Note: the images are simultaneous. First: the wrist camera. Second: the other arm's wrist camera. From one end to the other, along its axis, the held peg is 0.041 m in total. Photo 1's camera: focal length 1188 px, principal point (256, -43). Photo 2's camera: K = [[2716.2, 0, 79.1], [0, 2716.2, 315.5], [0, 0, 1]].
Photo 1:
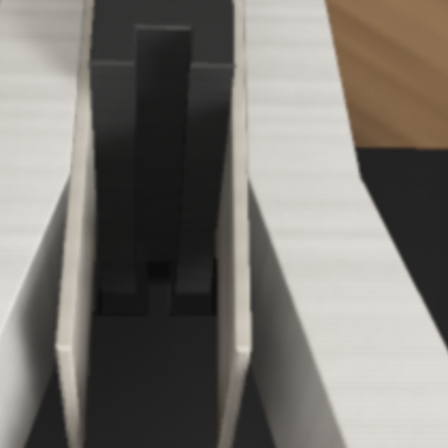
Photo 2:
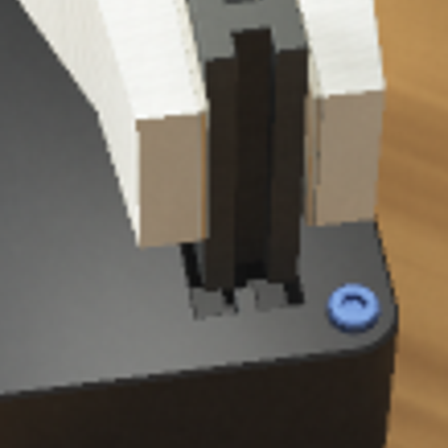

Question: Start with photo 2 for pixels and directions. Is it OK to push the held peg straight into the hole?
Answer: Yes. It's lined up and straight, so guide it straight in.
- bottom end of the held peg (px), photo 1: (157, 243)
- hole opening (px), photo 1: (159, 256)
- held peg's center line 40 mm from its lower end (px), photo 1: (164, 12)
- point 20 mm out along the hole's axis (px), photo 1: (162, 160)
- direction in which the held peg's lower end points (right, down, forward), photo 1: [-0.08, 0.64, 0.76]
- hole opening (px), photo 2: (240, 267)
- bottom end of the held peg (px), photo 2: (243, 250)
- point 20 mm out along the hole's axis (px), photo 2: (243, 159)
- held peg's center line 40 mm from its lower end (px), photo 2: (248, 20)
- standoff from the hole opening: 0.0031 m
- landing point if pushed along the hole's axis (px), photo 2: (242, 266)
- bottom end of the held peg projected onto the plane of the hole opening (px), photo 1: (156, 257)
